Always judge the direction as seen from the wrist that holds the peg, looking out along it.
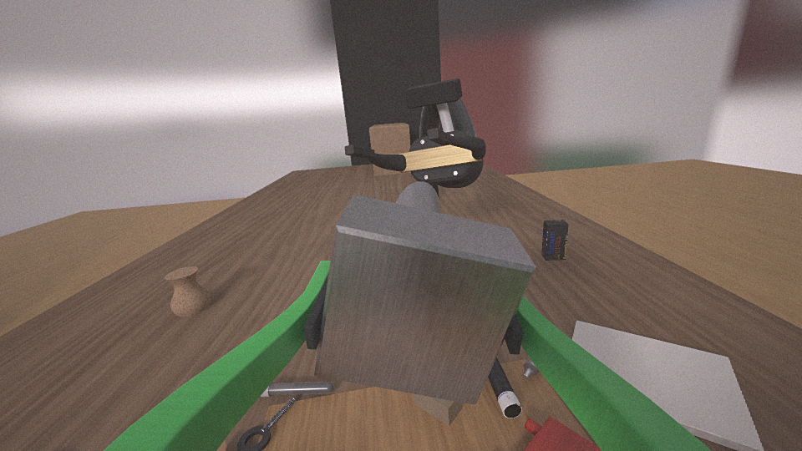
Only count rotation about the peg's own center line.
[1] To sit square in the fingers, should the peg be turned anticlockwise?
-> Yes

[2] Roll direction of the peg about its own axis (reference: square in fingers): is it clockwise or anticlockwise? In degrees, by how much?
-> Clockwise, 12°

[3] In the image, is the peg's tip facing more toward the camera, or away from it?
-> Away
